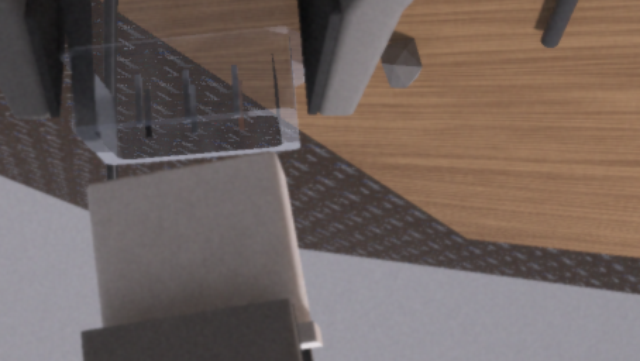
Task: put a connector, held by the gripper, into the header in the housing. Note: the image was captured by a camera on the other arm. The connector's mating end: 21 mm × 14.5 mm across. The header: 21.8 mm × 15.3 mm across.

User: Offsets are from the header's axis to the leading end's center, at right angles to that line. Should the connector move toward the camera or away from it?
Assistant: away

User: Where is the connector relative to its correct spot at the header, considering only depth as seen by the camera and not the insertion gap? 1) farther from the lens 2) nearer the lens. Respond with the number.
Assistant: 2

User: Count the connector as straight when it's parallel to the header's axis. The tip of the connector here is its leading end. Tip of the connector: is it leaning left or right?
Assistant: Left.
